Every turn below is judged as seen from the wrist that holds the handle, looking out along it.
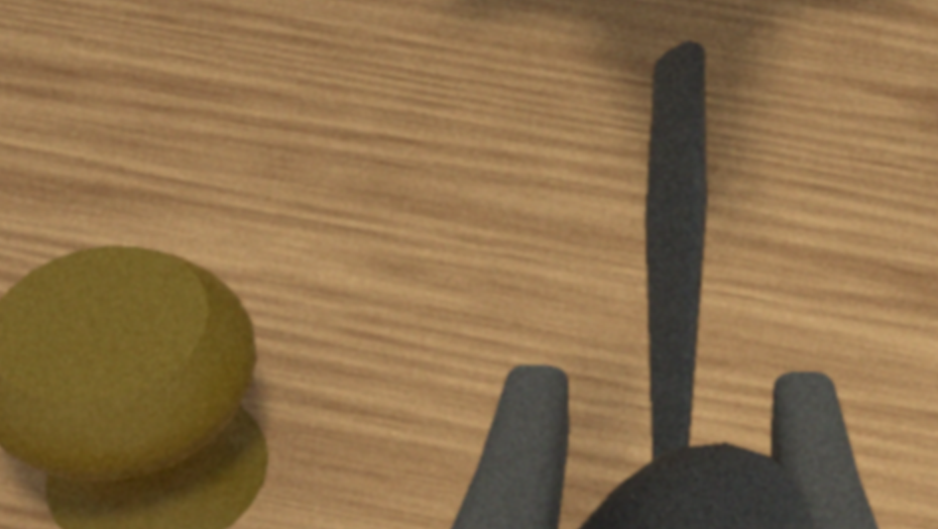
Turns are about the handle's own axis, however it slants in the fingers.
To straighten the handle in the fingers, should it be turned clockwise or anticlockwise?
Clockwise
